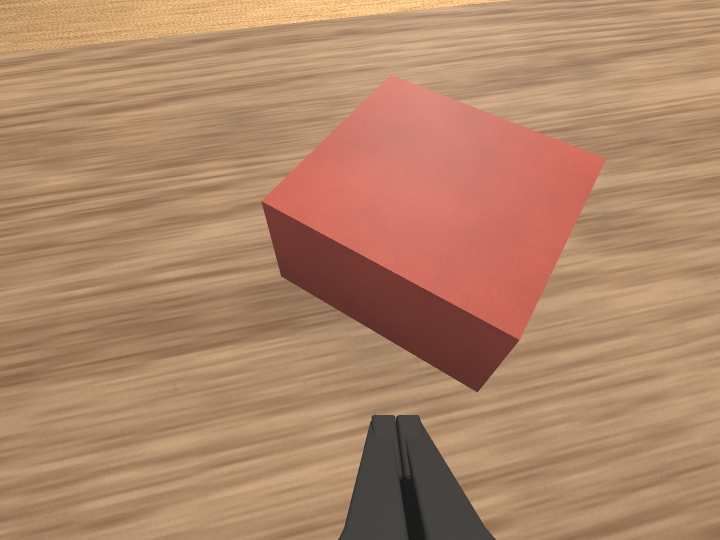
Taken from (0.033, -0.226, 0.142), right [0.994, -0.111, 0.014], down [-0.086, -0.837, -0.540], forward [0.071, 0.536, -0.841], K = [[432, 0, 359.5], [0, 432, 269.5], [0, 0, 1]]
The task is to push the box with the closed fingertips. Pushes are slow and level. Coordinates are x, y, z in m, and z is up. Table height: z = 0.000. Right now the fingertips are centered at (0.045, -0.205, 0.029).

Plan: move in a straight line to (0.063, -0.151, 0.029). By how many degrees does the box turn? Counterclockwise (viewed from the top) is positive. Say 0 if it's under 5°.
0

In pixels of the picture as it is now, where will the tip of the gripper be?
(421, 257)
